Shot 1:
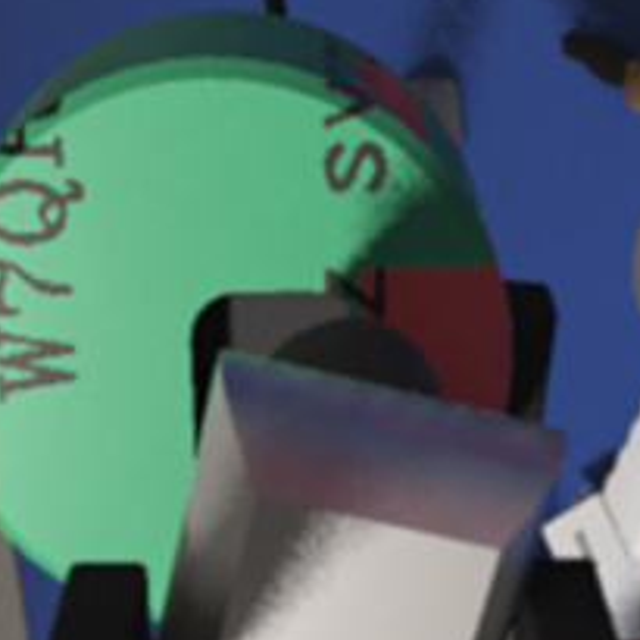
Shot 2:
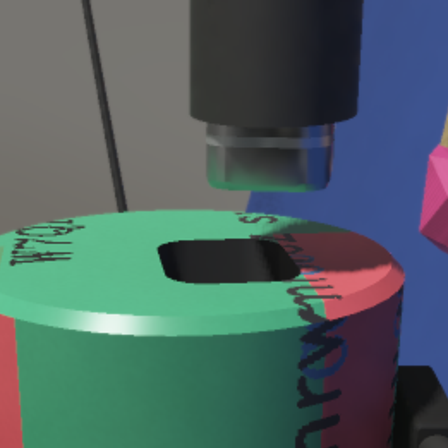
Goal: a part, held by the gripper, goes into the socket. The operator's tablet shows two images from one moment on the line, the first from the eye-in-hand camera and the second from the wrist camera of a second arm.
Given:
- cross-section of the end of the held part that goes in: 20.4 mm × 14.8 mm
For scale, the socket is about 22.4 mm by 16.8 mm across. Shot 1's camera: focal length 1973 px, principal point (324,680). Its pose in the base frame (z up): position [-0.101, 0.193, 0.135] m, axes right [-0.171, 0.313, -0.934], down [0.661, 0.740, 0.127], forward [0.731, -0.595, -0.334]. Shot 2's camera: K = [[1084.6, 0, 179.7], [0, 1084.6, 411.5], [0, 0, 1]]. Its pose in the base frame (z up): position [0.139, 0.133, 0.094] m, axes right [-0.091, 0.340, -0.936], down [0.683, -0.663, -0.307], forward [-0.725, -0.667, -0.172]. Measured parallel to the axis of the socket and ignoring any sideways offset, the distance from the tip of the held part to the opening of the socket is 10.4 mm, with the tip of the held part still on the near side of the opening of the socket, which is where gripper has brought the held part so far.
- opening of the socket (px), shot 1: (276,402)
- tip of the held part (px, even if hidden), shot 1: (334,437)
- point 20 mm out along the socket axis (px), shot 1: (272,474)
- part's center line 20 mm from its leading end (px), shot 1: (335,517)
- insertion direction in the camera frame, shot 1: [0.00, -0.45, 0.89]
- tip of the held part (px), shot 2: (271,176)
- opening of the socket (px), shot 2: (226,259)
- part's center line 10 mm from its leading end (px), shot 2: (273,93)
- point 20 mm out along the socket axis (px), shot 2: (227,97)
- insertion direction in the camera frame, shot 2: [0.01, 0.92, 0.38]
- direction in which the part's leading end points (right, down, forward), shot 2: [0.01, 0.92, 0.38]
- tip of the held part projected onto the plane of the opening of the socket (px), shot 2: (269,258)
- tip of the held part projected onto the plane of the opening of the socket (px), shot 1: (333,401)
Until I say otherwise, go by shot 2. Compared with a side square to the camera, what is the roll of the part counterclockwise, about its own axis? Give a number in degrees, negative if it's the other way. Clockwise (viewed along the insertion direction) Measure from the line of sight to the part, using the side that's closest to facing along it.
-4.2
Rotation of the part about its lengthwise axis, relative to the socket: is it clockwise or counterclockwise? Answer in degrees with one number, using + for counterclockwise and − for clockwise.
-14.4
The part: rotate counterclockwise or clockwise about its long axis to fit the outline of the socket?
counterclockwise
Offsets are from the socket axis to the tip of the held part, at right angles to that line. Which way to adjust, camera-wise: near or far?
Near.
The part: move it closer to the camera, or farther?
Closer
